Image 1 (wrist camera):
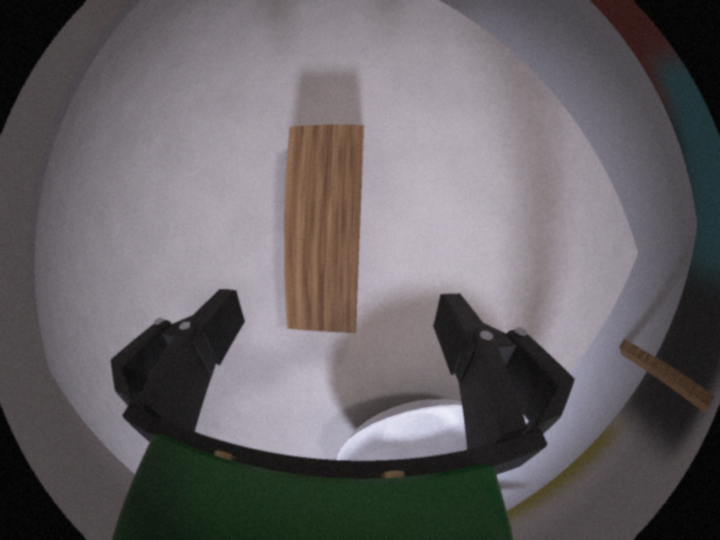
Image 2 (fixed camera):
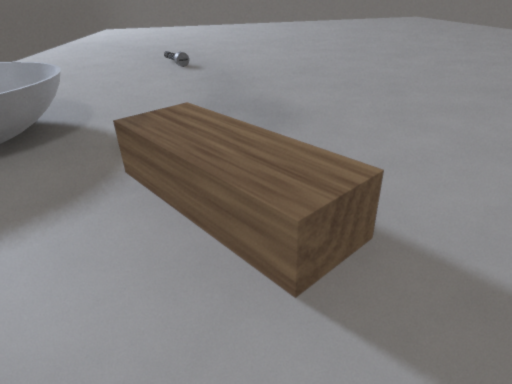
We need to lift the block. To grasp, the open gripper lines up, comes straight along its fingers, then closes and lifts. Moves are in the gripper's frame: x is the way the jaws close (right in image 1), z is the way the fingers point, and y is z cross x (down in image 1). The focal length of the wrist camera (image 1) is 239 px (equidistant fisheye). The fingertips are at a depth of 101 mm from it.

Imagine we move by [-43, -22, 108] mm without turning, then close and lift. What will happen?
A finger hits the block on the way in.
